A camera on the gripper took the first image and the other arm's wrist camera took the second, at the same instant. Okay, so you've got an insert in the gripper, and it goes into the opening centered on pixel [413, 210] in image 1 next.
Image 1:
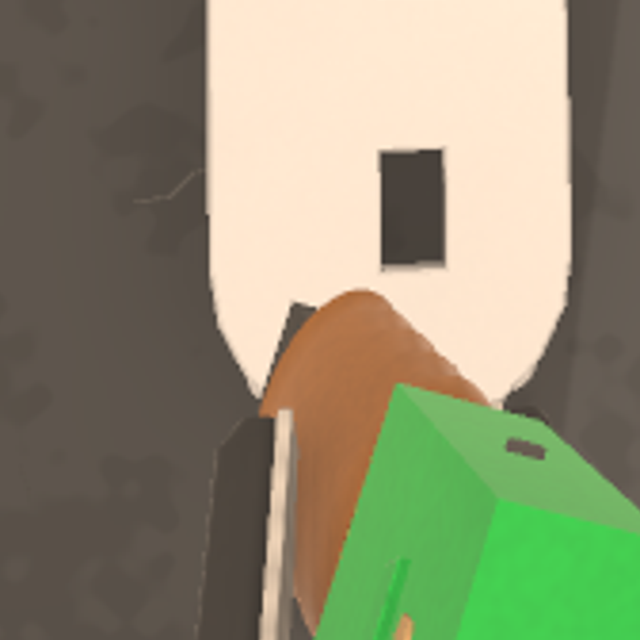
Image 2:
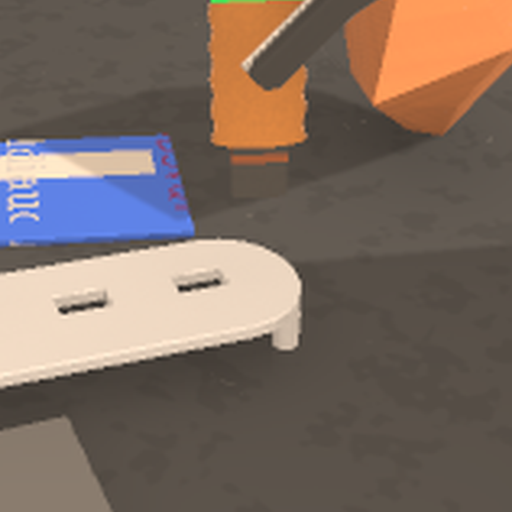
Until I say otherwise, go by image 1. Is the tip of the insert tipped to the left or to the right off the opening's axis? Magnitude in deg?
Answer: 10 degrees left
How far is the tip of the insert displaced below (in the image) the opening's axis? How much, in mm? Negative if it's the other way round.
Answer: 7
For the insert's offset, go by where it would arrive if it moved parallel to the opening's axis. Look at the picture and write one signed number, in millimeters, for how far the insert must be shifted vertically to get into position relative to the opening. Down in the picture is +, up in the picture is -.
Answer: -7 mm
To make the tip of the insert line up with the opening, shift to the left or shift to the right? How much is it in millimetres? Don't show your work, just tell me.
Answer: 9 mm right
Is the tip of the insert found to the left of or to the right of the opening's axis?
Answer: Left
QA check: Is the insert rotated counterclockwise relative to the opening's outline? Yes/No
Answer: No
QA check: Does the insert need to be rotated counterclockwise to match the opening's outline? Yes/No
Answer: Yes
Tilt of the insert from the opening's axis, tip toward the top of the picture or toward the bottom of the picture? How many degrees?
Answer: 1 degree down
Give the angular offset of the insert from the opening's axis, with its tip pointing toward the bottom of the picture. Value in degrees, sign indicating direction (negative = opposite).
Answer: 1
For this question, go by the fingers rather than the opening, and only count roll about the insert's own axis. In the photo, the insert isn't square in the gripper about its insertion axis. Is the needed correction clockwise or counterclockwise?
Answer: Counterclockwise
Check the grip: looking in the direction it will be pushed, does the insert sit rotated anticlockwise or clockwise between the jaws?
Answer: It sits rotated clockwise between the jaws.
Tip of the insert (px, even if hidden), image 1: (302, 377)
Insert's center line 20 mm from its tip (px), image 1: (365, 468)
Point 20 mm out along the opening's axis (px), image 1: (430, 261)
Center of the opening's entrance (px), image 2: (199, 279)
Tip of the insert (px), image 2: (259, 192)
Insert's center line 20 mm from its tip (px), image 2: (258, 78)
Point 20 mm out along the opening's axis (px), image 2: (203, 187)
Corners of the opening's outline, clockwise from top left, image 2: (170, 276), (218, 267), (229, 283), (180, 292)
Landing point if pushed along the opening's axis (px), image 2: (250, 300)
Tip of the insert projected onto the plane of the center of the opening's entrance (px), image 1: (303, 298)
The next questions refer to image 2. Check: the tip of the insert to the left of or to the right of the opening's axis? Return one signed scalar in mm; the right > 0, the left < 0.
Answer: 10
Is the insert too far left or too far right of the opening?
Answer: right
